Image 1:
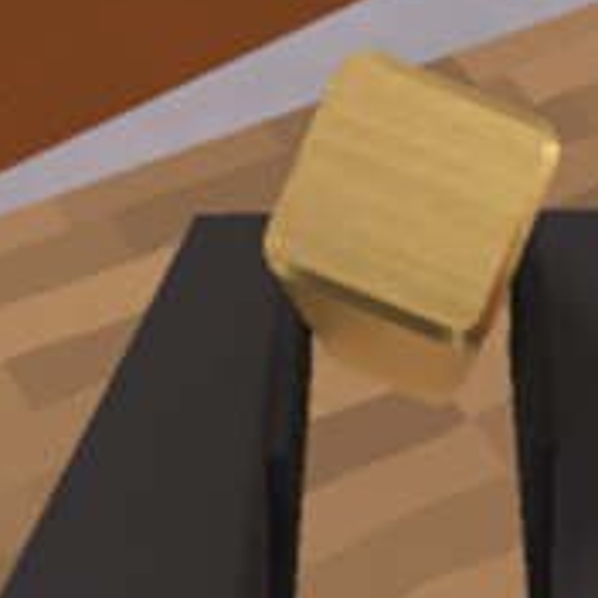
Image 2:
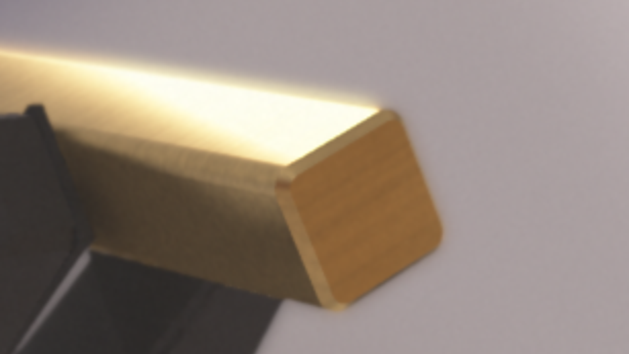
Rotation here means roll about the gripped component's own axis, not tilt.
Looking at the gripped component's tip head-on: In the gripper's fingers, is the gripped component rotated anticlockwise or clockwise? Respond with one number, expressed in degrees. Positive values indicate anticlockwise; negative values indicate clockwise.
22.5

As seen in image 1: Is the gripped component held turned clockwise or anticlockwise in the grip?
clockwise
